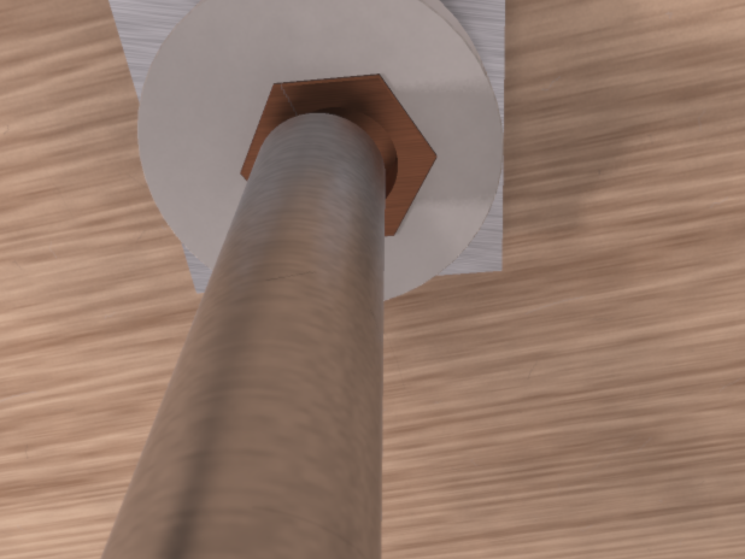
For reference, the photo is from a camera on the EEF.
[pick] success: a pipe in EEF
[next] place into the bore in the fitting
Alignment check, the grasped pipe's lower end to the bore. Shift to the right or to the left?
right
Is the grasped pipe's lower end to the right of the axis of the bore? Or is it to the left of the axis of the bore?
left
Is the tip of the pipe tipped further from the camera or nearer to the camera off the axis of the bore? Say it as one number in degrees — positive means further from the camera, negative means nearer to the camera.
0
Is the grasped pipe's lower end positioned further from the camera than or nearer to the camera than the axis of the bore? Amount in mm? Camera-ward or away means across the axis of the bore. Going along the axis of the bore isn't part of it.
2 mm nearer
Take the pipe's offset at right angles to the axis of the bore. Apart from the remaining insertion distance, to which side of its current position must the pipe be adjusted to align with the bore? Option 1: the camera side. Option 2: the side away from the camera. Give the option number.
2
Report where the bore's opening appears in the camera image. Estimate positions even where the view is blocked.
[337, 166]
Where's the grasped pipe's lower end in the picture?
[320, 175]
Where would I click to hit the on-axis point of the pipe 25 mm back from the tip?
[309, 235]
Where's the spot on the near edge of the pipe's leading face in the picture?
[329, 114]
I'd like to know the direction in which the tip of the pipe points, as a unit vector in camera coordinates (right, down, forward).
[0.01, -0.57, 0.82]
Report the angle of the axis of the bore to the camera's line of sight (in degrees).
25
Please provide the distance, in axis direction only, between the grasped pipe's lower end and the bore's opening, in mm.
11
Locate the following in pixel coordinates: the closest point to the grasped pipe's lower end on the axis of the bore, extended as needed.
[334, 188]
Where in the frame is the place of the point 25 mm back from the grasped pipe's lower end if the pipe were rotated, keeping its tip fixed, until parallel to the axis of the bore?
[310, 235]
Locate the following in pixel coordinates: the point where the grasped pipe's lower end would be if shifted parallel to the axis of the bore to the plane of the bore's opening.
[324, 153]
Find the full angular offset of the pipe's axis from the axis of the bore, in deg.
0
